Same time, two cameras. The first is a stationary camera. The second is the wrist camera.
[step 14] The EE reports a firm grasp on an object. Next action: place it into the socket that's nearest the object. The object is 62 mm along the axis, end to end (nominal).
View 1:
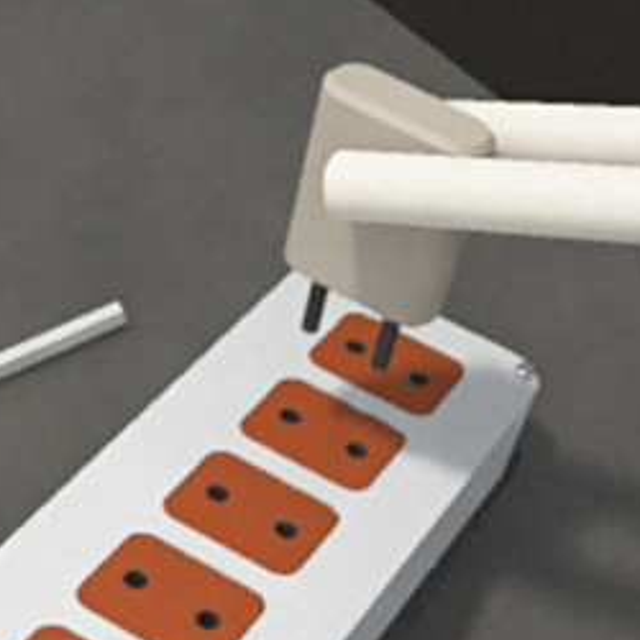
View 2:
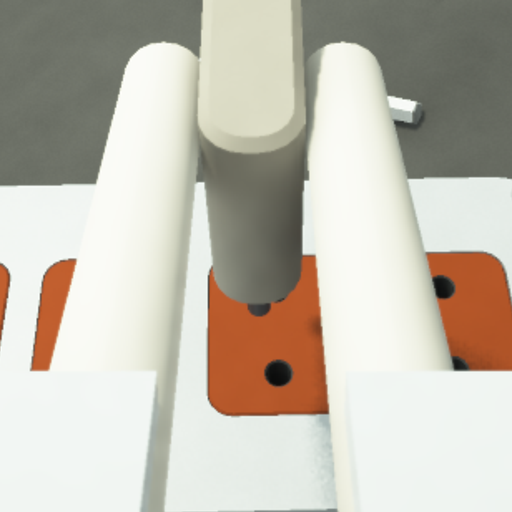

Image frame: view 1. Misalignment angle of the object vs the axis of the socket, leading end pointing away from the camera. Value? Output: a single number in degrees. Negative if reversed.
1.1
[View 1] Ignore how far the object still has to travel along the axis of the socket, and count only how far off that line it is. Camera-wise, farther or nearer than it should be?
Nearer
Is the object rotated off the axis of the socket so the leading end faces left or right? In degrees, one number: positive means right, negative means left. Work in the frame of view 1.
0.4
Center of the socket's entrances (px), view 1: (323, 432)
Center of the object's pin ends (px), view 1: (343, 348)
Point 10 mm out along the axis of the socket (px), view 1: (332, 401)
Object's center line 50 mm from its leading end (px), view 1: (396, 158)
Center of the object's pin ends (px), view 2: (259, 261)
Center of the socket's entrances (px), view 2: (277, 330)
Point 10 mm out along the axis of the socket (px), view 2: (277, 307)
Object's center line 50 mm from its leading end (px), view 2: (253, 95)
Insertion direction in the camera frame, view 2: [0.00, 0.67, 0.74]
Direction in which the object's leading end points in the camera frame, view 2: [0.02, 0.67, 0.74]
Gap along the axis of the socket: 29 mm
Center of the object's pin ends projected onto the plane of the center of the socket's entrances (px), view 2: (258, 332)
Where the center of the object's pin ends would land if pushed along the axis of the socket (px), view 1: (317, 441)
